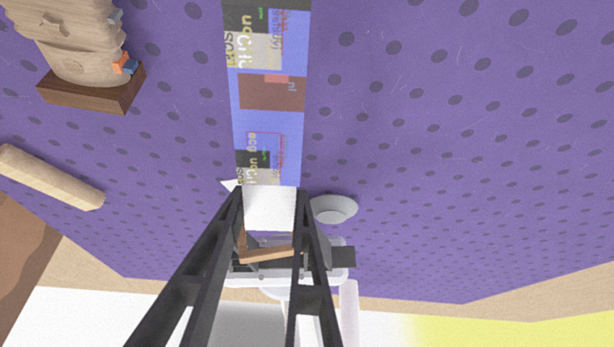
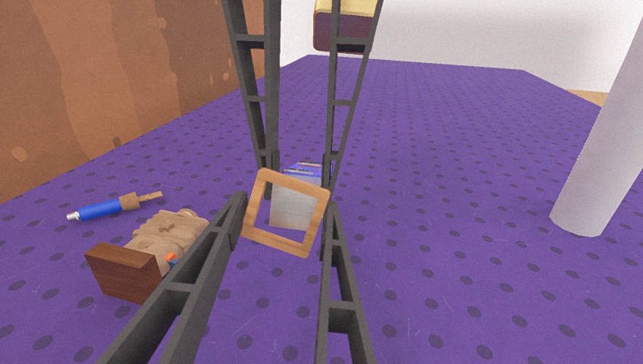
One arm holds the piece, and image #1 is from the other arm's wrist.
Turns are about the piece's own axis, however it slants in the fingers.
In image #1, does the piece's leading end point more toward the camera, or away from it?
Toward
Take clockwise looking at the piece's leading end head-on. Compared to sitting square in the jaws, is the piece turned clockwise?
No
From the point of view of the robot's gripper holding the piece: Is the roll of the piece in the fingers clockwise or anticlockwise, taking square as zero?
Clockwise
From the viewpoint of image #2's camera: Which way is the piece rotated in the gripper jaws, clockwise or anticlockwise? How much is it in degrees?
13 deg clockwise
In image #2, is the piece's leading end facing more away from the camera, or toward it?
Away
